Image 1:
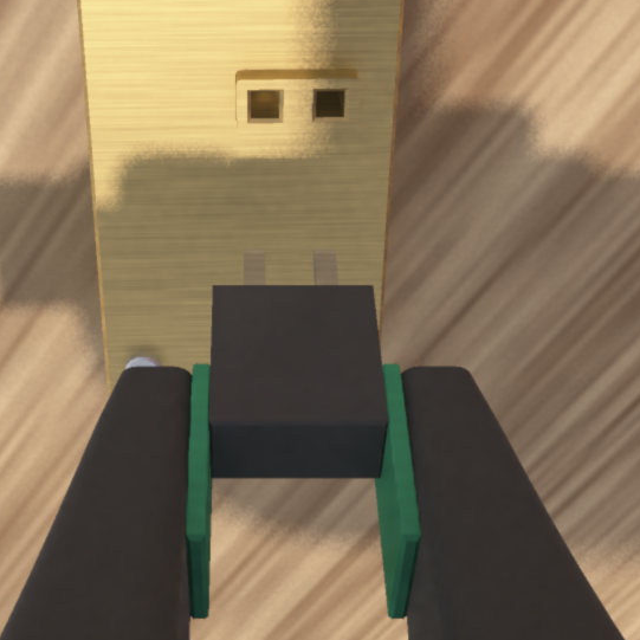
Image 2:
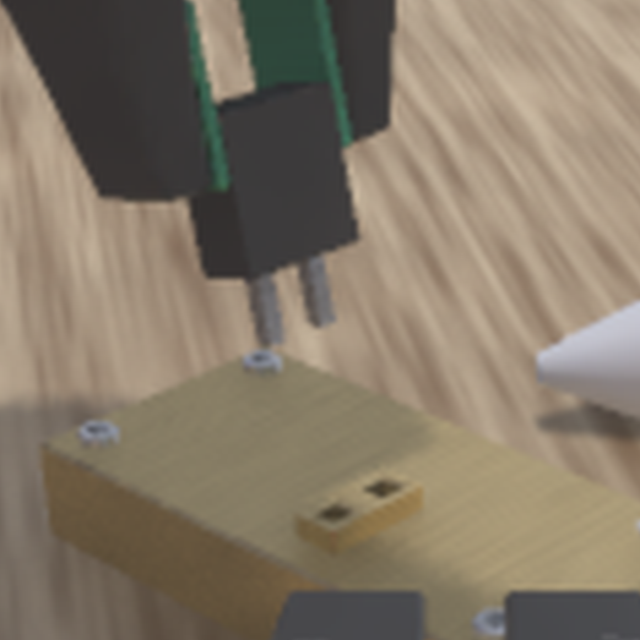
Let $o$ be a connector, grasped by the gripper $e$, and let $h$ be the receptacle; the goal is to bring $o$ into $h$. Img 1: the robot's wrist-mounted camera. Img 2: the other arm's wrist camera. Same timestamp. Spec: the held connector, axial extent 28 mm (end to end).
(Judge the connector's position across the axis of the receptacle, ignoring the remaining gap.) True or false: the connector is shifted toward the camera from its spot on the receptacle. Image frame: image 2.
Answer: False
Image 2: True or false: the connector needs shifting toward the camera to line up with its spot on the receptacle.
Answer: True
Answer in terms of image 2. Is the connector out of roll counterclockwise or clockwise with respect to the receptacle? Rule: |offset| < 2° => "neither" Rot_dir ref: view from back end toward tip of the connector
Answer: neither
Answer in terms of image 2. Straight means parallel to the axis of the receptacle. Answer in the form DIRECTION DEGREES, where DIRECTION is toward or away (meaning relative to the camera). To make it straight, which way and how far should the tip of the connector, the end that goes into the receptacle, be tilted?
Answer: away 11
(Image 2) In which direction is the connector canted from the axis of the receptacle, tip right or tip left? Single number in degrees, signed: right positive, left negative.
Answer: 7
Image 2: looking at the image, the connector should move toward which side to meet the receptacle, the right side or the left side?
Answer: the right side
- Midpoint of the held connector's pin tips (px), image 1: [289, 256]
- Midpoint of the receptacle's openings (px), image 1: [298, 106]
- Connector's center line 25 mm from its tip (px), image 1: [296, 430]
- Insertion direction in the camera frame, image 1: [-0.03, -0.50, 0.86]
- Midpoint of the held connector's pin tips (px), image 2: [297, 333]
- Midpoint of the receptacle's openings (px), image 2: [358, 498]
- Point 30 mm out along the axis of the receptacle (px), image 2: [345, 261]
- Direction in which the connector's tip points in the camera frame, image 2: [0.17, 0.92, 0.35]
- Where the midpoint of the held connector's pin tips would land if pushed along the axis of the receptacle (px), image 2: [306, 463]
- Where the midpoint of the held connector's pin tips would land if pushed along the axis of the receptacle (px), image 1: [280, 188]
